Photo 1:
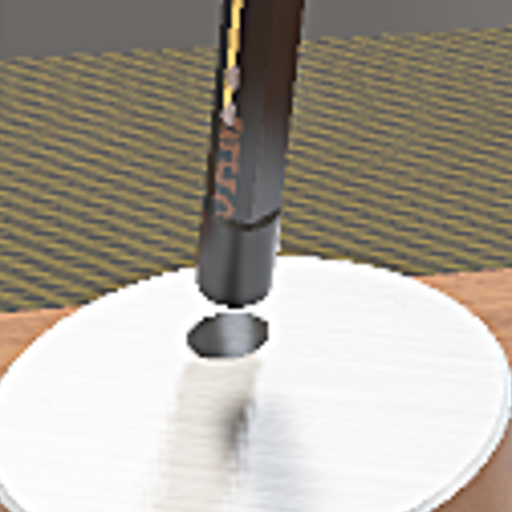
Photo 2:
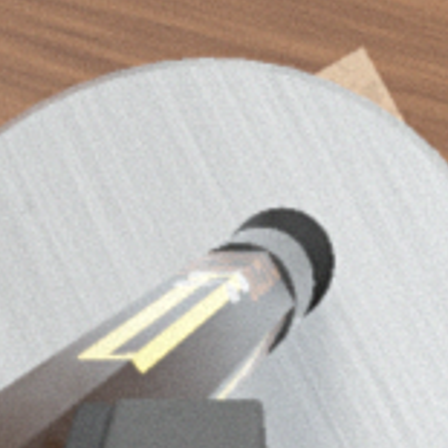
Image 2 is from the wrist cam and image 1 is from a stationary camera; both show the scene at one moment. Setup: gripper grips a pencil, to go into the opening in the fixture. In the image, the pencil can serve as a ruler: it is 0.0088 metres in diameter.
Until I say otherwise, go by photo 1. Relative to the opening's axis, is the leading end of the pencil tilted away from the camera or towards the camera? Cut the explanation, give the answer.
Away

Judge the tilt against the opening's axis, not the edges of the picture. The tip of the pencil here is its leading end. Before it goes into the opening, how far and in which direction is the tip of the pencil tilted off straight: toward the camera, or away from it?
13° away from the camera

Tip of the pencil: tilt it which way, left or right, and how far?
9° to the right

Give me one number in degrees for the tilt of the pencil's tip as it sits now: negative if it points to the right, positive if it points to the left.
+9°

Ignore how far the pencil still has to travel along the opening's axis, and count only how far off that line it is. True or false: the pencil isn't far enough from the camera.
True
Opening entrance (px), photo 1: (228, 335)
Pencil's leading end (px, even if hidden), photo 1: (233, 286)
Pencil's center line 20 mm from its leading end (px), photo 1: (247, 157)
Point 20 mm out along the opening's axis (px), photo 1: (209, 186)
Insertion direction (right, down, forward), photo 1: [0.17, 0.74, 0.65]
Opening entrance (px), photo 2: (278, 265)
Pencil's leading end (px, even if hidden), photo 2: (260, 283)
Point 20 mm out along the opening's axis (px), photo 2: (251, 218)
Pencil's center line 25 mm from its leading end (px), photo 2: (214, 324)
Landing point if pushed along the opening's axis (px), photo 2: (270, 300)
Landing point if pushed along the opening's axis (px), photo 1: (240, 346)
